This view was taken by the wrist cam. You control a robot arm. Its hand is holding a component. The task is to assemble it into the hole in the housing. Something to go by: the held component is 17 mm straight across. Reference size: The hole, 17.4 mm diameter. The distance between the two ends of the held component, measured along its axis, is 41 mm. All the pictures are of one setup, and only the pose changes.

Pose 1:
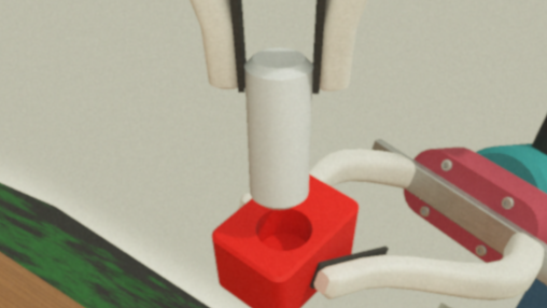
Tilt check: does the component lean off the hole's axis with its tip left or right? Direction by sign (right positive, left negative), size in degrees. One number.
0
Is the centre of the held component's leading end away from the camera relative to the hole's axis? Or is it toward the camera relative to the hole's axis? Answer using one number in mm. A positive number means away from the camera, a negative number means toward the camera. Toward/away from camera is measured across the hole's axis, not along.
+2.9
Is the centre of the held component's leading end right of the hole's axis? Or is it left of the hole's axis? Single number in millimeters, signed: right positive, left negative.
-1.5
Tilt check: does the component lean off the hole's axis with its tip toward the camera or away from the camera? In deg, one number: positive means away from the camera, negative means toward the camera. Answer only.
-12
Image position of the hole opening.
(284, 228)
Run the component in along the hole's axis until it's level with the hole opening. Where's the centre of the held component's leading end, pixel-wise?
(279, 221)
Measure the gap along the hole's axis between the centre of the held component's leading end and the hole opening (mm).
10.8 mm

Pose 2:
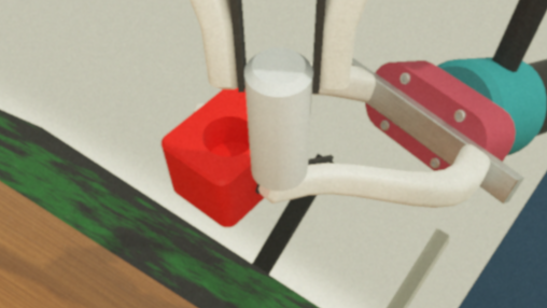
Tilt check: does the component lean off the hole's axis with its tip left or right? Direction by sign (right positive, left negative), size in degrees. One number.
0
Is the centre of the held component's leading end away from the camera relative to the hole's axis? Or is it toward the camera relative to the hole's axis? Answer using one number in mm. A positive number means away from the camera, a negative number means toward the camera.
-18.5
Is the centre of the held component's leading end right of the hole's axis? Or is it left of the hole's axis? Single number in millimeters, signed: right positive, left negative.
+15.1
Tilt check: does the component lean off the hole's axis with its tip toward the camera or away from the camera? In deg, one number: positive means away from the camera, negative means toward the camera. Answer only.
0
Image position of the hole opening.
(229, 136)
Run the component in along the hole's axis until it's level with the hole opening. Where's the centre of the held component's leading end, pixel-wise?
(279, 178)
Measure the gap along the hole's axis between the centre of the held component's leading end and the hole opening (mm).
2.5 mm

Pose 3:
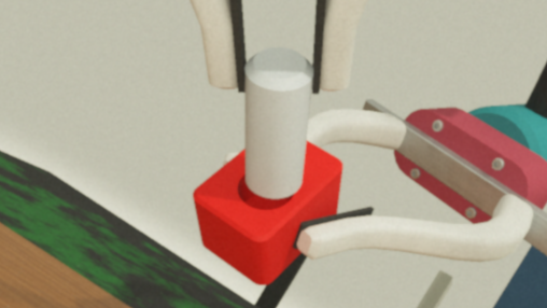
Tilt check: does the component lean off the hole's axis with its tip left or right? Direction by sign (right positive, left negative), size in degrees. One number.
-3
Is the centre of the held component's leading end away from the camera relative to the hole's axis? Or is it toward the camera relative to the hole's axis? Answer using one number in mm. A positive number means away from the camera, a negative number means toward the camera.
+1.4
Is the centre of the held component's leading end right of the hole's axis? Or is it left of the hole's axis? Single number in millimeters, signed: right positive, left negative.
+2.2
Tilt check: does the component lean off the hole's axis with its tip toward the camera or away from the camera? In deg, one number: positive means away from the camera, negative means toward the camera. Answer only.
-3
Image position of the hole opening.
(266, 187)
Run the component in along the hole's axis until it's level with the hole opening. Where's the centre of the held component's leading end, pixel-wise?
(273, 184)
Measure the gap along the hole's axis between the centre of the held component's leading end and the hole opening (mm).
0.6 mm
